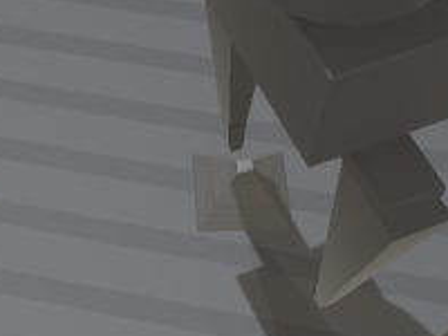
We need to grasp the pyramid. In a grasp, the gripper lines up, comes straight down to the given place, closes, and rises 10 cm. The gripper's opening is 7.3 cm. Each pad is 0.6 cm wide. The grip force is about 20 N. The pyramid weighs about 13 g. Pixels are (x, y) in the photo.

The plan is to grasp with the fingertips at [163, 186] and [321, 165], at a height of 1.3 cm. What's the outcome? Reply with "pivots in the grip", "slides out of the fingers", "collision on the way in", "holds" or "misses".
slides out of the fingers
